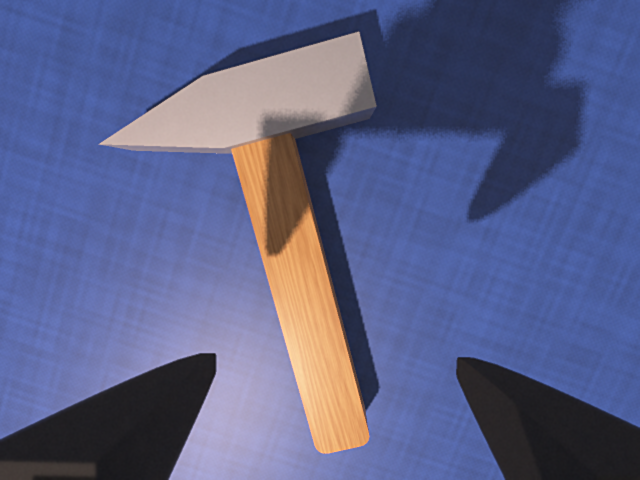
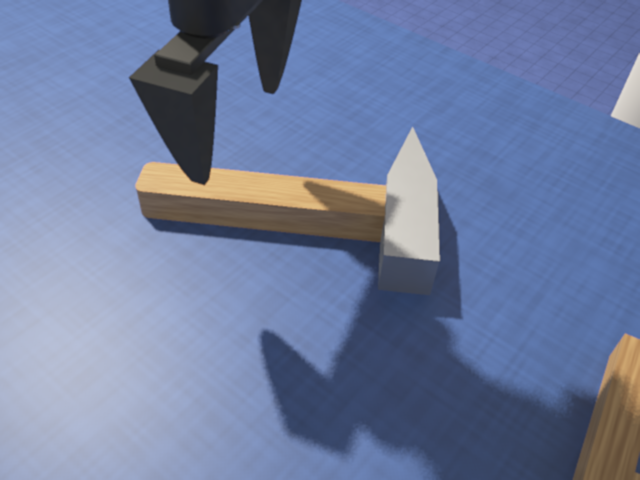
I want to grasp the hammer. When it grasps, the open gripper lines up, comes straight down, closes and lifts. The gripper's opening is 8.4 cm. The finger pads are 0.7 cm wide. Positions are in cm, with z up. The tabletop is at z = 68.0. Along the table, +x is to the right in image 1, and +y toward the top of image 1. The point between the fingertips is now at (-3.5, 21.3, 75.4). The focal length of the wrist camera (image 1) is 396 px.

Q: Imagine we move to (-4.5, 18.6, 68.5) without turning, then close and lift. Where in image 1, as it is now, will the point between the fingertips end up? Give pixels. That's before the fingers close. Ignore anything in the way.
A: (315, 353)

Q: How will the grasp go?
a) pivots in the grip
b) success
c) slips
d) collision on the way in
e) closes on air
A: a

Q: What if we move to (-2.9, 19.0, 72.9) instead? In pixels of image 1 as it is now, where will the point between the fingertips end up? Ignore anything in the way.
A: (348, 387)

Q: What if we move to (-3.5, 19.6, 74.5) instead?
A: (334, 395)

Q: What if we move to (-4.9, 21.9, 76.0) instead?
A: (295, 352)

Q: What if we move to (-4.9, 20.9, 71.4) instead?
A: (303, 332)
